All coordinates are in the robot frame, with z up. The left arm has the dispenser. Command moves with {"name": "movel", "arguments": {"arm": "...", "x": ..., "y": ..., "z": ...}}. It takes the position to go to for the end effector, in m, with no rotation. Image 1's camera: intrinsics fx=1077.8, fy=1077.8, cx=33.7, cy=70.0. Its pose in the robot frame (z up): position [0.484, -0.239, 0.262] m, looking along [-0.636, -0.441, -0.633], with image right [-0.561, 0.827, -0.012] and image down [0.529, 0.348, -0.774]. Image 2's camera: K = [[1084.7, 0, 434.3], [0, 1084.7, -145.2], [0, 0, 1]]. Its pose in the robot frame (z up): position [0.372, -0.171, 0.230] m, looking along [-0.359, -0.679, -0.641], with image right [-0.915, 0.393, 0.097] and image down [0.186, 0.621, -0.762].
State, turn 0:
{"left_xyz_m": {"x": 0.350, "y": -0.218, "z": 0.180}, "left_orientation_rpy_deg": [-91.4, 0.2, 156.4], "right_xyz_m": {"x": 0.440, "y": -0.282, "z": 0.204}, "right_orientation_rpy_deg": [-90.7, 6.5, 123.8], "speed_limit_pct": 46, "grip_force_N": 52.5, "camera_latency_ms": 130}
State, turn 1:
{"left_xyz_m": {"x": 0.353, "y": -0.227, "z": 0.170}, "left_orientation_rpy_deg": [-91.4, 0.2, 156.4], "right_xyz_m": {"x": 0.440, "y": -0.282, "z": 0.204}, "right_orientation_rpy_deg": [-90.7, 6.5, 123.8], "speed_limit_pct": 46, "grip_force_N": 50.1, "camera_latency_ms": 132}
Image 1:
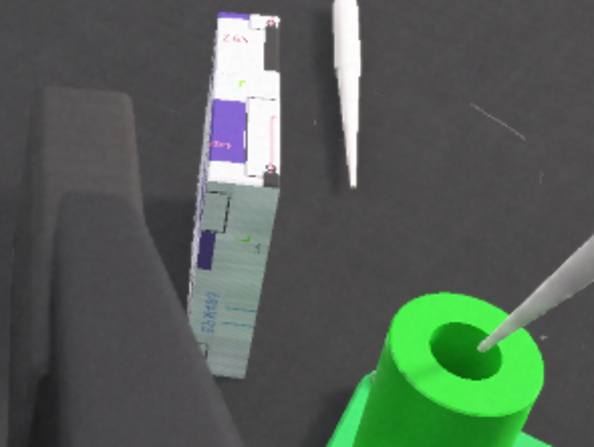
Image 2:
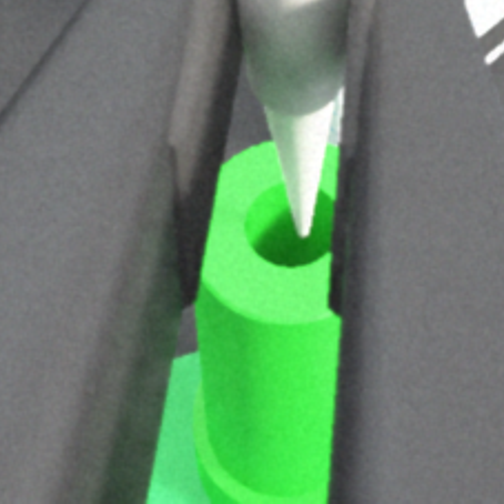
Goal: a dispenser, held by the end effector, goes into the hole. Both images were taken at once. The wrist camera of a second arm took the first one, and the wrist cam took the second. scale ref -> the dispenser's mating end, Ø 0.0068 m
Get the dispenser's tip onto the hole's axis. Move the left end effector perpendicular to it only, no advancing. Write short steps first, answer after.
Now at {"x": 0.353, "y": -0.227, "z": 0.170}
Move by {"x": 0.001, "y": -0.002, "z": 0.000}
x: 0.353 + 0.001 = 0.354
y: -0.227 - 0.002 = -0.229
z: 0.170 + 0.000 = 0.170
Final answer: {"name": "movel", "arguments": {"arm": "left", "x": 0.354, "y": -0.229, "z": 0.170}}
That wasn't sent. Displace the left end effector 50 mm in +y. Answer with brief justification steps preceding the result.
Now at {"x": 0.353, "y": -0.227, "z": 0.170}
Move by {"x": 0.000, "y": 0.050, "z": 0.000}
x: 0.353 + 0.000 = 0.353
y: -0.227 + 0.050 = -0.177
z: 0.170 + 0.000 = 0.170
Final answer: {"name": "movel", "arguments": {"arm": "left", "x": 0.353, "y": -0.177, "z": 0.170}}
